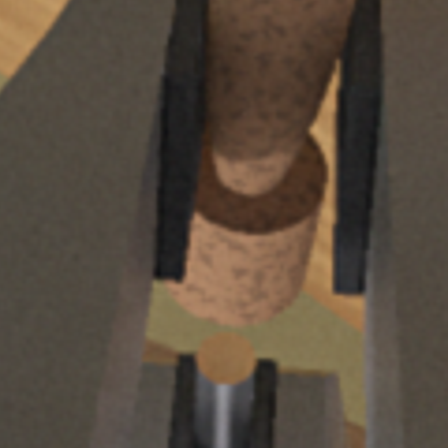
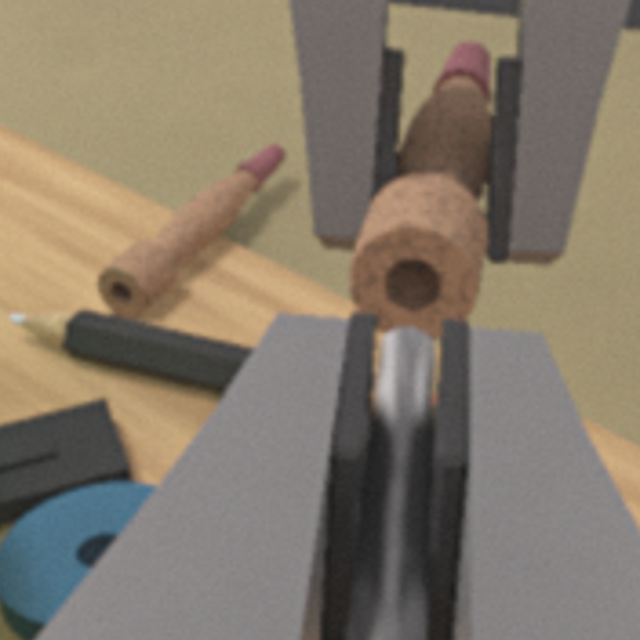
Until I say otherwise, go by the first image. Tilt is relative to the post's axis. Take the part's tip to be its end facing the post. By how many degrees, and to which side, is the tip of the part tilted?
5° to the left

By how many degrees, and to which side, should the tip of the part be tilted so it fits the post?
5° to the right
